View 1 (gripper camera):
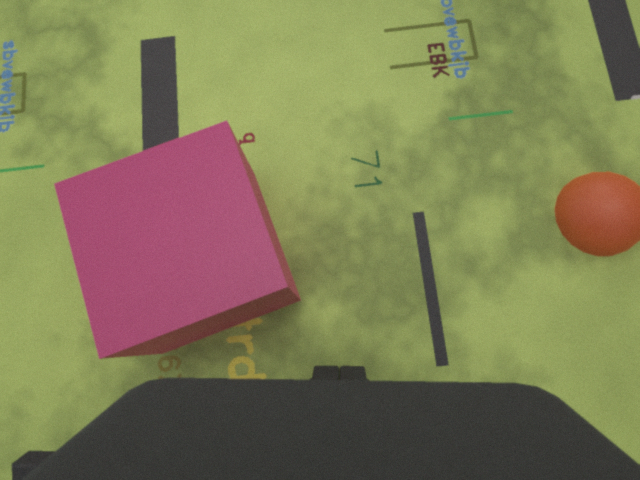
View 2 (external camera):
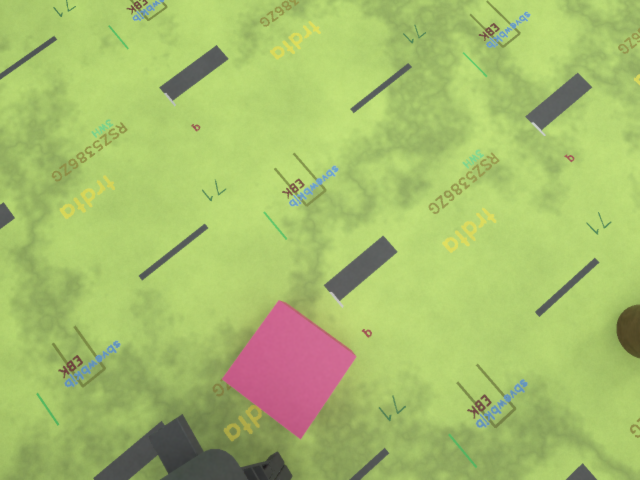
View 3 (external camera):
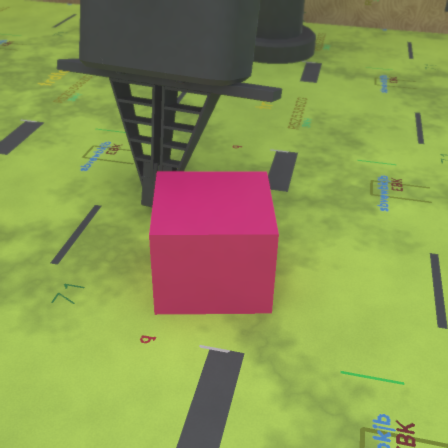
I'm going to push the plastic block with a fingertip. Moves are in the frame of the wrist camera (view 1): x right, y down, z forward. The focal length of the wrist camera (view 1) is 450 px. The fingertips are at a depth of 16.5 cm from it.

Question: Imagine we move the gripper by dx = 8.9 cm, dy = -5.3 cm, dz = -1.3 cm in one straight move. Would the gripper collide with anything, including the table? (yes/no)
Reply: no

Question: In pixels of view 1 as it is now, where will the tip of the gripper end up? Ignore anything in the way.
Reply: [603, 232]

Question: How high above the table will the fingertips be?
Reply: 2.6 cm
